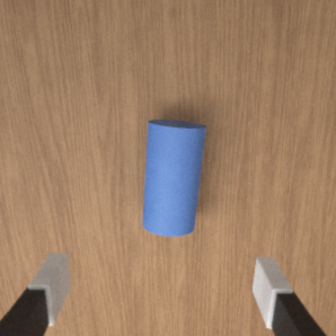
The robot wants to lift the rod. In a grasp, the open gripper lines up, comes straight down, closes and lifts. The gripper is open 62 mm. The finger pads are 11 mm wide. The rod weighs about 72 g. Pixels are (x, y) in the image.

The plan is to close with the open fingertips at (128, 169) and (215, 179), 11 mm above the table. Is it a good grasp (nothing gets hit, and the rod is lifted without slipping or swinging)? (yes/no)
yes
